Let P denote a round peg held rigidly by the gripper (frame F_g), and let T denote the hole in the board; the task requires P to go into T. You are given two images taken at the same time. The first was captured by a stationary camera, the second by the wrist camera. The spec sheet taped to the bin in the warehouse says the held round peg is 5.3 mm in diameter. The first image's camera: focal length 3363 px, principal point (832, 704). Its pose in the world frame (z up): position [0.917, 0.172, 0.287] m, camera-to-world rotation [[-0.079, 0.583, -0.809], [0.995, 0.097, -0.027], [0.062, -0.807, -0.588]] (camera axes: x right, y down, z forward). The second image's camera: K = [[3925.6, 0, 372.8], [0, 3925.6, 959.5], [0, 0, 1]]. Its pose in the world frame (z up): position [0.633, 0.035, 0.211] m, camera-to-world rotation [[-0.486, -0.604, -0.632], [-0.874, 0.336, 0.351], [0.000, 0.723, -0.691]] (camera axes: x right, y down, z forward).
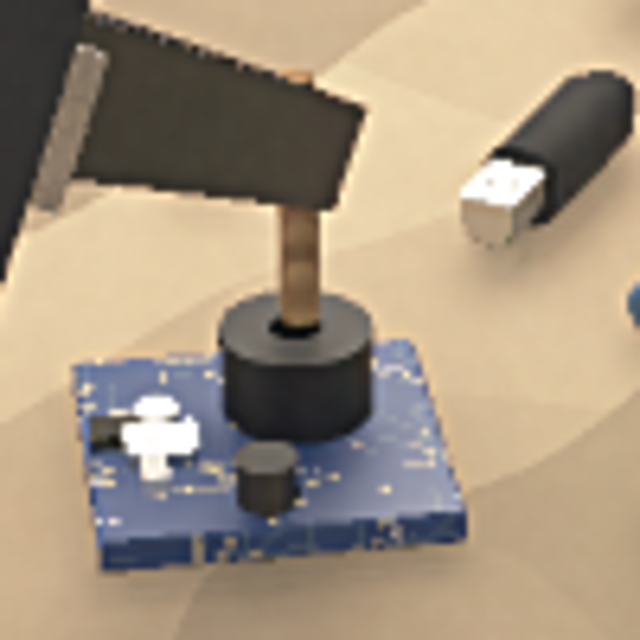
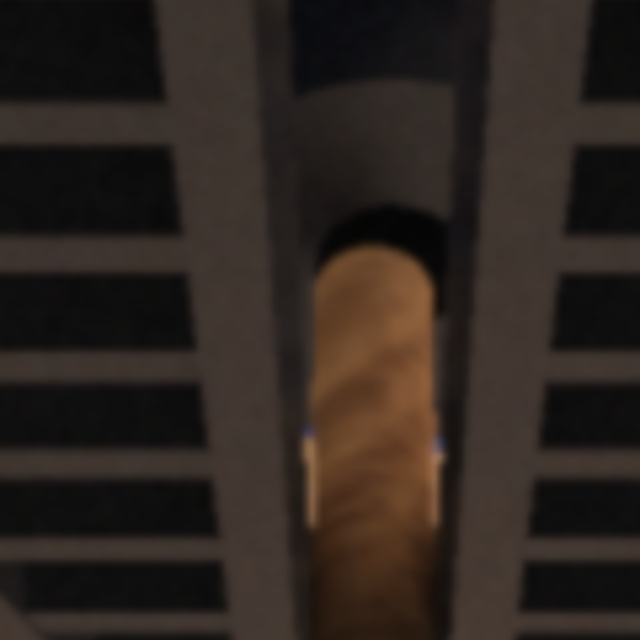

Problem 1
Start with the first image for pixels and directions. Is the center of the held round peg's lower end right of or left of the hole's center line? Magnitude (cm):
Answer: right, 0.07 cm
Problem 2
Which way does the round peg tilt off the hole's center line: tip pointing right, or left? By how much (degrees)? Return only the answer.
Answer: 0°
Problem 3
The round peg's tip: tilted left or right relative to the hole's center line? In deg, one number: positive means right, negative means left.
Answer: 0
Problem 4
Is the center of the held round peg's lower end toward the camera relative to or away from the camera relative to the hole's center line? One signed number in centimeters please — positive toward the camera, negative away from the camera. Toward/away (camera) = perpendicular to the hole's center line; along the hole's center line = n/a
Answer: 0.06
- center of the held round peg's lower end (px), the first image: (300, 317)
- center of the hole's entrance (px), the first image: (295, 326)
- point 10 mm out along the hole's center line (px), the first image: (293, 258)
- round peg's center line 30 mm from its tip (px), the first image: (294, 106)
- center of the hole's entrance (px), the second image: (392, 267)
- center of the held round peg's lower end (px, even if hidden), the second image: (373, 289)
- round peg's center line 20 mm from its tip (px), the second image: (373, 583)
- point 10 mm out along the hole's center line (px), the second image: (393, 405)
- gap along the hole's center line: 0.17 cm
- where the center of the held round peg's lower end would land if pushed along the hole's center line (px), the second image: (373, 267)
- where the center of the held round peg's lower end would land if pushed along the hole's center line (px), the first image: (301, 328)
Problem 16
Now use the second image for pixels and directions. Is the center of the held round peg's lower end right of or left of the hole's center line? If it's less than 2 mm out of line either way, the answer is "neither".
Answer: neither
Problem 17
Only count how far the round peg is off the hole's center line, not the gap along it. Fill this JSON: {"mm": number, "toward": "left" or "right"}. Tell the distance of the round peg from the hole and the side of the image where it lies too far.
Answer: {"mm": 0.9, "toward": "left"}
